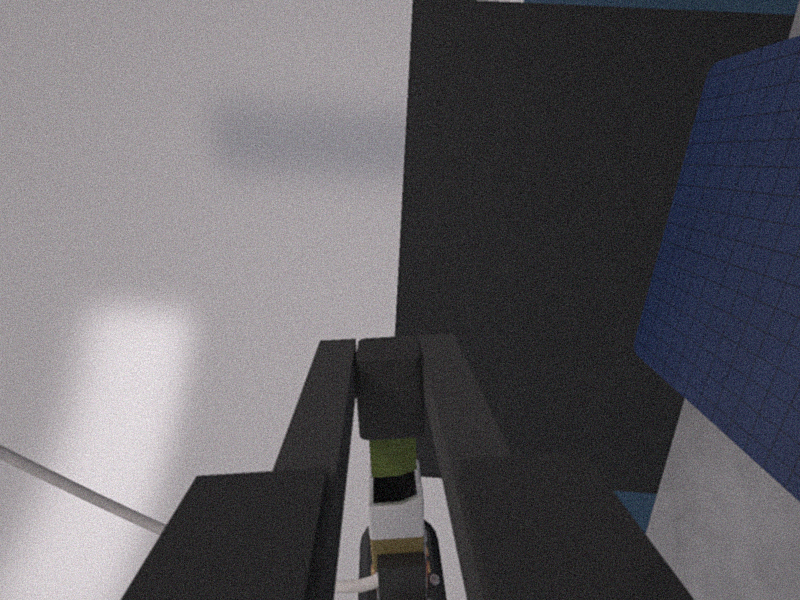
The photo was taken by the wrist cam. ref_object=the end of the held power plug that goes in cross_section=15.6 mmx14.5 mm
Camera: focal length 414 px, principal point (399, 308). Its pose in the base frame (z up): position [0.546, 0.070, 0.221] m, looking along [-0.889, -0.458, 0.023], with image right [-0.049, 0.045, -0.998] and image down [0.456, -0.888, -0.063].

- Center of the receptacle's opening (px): (394, 482)
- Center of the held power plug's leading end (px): (393, 460)
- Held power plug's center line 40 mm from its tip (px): (387, 349)
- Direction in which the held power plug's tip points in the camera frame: [0.04, 0.95, 0.30]
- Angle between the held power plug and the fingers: 90.0°
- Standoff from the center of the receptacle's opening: 10.5 mm
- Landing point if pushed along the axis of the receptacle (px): (394, 482)

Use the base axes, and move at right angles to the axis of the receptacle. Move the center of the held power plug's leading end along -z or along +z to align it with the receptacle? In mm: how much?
+z, 0.1 mm

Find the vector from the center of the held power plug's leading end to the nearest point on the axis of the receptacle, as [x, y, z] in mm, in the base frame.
[0.0, 0.0, 0.1]

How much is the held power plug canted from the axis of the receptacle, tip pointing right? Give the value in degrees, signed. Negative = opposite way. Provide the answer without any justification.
+0.4

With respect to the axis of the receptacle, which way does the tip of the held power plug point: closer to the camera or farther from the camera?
Closer

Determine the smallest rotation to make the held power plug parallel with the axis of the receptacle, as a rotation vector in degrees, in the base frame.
[-1, 1, -9]

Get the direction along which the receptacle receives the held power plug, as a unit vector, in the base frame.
[0.00, -1.00, -0.07]
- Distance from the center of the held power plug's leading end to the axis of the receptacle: 0.1 mm
